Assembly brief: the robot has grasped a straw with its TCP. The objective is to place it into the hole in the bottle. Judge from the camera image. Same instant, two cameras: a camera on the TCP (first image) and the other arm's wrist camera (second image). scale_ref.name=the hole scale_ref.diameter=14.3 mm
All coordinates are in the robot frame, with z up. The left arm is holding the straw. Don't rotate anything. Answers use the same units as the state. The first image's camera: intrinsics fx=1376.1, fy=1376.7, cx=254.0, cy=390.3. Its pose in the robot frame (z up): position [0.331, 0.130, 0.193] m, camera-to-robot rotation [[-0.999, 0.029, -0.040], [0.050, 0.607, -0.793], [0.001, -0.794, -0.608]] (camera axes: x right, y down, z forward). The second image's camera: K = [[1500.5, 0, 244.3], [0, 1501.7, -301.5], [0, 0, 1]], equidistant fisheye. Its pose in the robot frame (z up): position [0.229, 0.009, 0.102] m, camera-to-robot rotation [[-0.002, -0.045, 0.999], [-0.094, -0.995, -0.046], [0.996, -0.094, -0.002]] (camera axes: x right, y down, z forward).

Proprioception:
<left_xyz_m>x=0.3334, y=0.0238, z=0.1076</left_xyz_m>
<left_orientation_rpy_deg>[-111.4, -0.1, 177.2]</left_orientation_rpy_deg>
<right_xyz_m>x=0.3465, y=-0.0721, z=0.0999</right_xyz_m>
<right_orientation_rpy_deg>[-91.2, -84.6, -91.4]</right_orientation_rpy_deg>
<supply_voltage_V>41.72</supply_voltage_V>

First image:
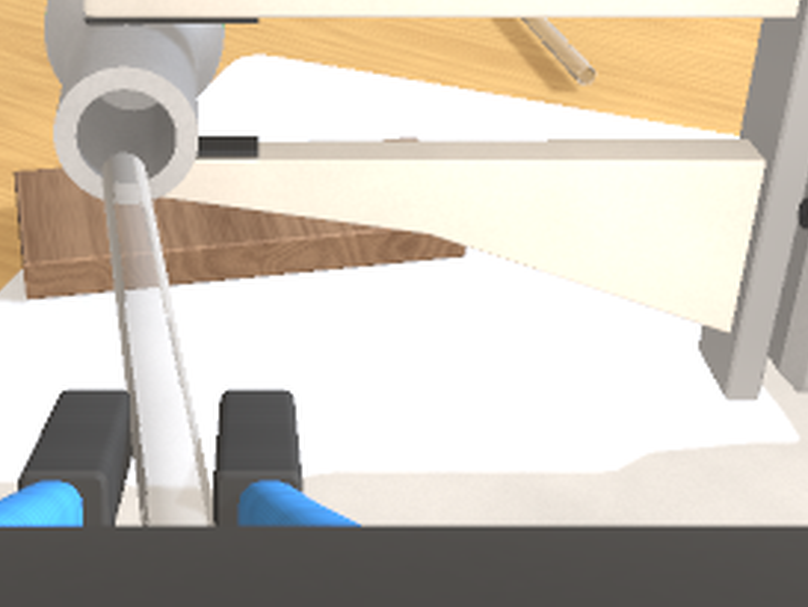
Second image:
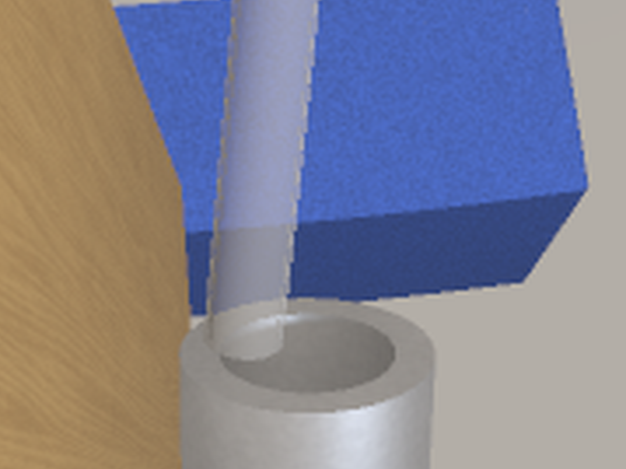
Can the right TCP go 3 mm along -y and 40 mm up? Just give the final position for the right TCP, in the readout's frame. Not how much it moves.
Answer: x=0.3465, y=-0.0751, z=0.1399

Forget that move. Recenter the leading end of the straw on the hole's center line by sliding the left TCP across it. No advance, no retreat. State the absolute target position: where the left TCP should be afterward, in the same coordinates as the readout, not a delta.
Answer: x=0.3327, y=0.0233, z=0.1128
